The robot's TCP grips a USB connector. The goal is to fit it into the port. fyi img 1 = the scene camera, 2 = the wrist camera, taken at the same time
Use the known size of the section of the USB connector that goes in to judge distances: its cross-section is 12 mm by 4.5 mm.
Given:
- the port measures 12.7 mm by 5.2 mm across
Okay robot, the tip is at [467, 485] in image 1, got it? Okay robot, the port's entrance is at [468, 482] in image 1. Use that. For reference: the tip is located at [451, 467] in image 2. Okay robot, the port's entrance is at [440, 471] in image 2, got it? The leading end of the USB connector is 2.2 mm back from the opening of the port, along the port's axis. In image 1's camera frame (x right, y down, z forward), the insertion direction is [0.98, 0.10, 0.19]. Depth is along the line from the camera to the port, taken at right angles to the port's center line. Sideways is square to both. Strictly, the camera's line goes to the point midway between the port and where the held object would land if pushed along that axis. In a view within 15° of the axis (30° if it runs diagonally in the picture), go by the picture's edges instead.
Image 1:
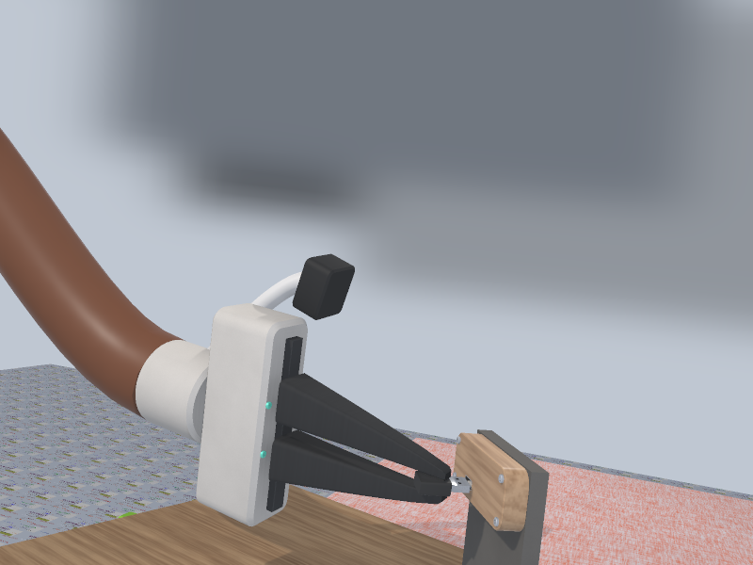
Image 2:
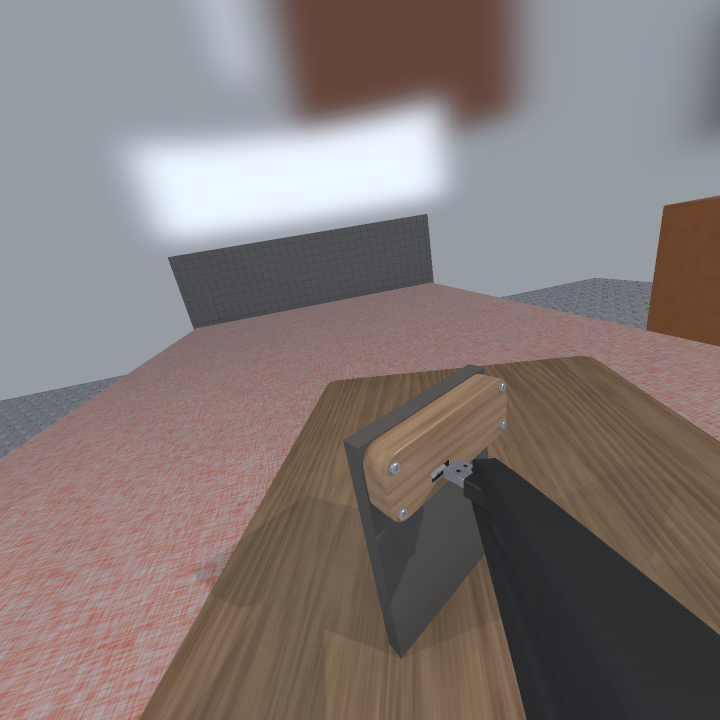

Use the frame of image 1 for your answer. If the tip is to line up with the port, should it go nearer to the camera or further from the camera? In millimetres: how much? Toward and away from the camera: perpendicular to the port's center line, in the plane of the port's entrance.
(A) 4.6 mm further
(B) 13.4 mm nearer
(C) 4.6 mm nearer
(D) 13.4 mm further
A
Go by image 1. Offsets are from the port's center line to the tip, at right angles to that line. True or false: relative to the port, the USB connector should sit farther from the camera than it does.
True
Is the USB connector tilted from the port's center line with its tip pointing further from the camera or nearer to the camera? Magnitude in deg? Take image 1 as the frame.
0°
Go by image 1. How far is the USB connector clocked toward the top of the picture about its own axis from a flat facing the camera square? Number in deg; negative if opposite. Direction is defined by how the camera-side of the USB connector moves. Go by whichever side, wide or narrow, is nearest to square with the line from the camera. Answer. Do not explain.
-25
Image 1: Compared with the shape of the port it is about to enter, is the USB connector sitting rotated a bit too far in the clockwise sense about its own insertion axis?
Yes
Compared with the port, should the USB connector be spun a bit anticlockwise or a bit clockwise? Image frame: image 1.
anticlockwise
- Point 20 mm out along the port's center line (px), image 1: [436, 480]
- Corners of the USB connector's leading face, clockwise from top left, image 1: [465, 477], [470, 486], [469, 493], [463, 484]
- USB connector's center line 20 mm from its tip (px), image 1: [435, 483]
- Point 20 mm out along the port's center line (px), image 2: [480, 492]
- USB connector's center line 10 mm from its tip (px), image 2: [470, 477]
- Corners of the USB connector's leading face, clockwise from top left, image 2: [442, 468], [459, 458], [458, 466], [442, 477]
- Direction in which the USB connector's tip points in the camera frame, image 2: [-0.64, -0.17, 0.75]
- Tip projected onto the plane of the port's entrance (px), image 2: [447, 465]
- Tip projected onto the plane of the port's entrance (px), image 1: [470, 485]
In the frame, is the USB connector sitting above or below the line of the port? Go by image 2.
Above
